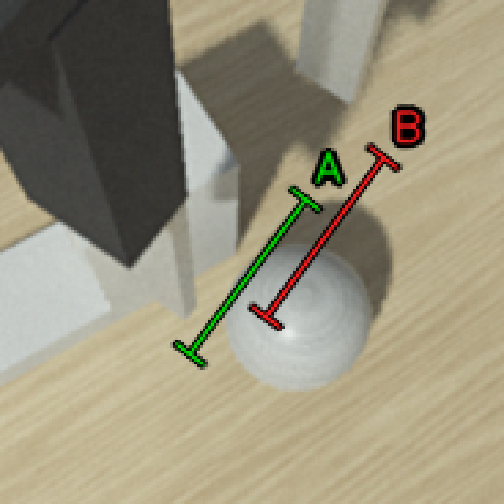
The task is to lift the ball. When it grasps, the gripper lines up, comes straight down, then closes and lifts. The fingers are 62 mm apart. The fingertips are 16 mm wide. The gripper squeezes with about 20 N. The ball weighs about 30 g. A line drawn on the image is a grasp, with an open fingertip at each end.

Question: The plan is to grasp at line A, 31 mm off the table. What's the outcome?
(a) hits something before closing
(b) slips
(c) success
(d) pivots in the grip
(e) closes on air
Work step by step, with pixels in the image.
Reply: Open fingertips: [189, 354] and [305, 199]
Way in: clear.
The fingers overlap it by 12 mm from their tips.
They meet a corner or a slope.
That's too steep for friction to hold.
Answer: b
